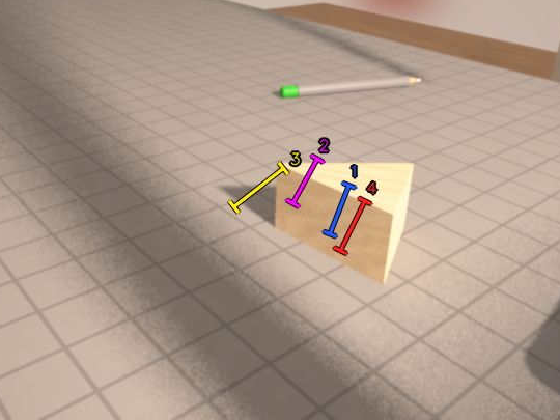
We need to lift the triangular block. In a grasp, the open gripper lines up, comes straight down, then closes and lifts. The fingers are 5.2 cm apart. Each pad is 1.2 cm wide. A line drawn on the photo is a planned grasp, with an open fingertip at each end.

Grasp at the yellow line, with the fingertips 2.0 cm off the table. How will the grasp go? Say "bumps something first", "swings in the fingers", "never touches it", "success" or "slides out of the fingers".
never touches it
